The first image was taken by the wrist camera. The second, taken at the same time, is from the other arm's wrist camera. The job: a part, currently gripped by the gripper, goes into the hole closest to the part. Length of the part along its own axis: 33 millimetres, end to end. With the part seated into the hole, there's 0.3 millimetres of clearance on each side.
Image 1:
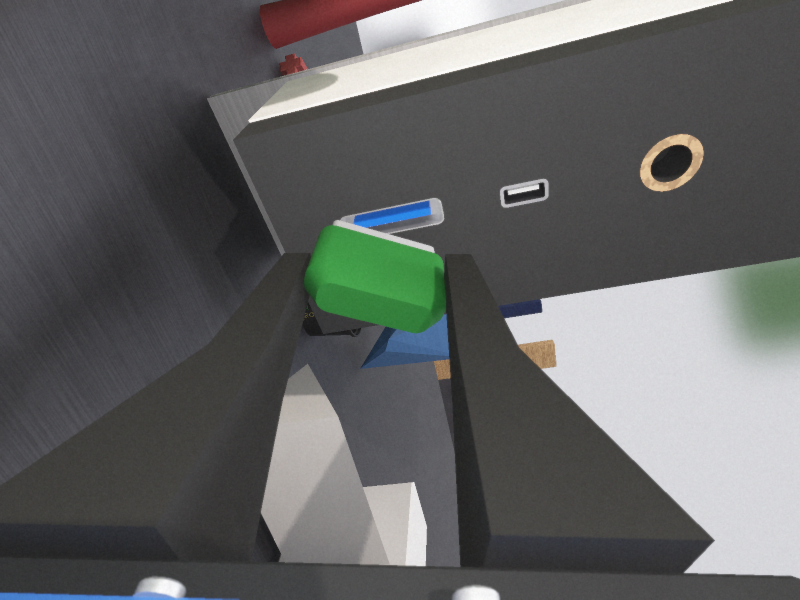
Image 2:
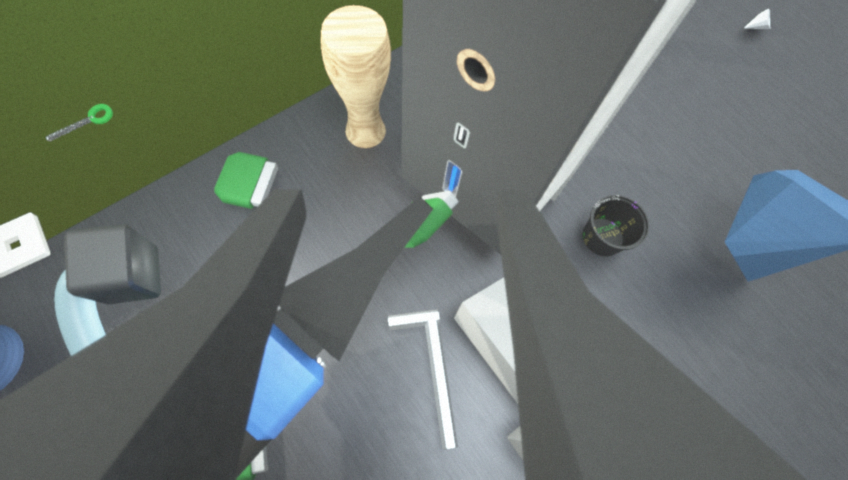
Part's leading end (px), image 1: (382, 243)
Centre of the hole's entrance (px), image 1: (391, 220)
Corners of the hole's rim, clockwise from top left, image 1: (339, 218), (439, 198), (443, 221), (347, 240)
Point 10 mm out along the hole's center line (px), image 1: (390, 235)
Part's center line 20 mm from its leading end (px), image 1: (378, 279)
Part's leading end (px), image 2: (440, 198)
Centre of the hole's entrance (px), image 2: (451, 180)
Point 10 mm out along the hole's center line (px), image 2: (440, 192)
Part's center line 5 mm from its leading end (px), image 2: (434, 204)
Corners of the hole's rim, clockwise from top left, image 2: (448, 160), (461, 169), (454, 198), (442, 189)
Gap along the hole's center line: 11.3 mm
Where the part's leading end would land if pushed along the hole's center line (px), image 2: (453, 184)
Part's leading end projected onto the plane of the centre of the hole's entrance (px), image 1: (384, 226)
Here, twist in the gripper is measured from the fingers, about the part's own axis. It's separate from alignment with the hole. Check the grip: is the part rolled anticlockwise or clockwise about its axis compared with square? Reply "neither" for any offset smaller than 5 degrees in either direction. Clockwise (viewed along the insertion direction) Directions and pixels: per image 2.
Clockwise
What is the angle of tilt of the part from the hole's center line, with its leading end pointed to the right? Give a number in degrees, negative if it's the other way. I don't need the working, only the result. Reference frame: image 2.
1.0
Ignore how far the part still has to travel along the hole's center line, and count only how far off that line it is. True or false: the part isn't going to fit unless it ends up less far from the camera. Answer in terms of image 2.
True
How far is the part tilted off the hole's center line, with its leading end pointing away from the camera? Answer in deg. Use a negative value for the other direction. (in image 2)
0.1
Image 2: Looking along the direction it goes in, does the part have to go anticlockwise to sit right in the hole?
Yes
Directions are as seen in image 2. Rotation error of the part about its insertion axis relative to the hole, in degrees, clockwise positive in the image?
+30.4
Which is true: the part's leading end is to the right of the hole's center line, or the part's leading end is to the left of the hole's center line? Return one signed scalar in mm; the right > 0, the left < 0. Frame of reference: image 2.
2.3
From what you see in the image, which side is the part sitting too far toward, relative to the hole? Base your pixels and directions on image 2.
The right
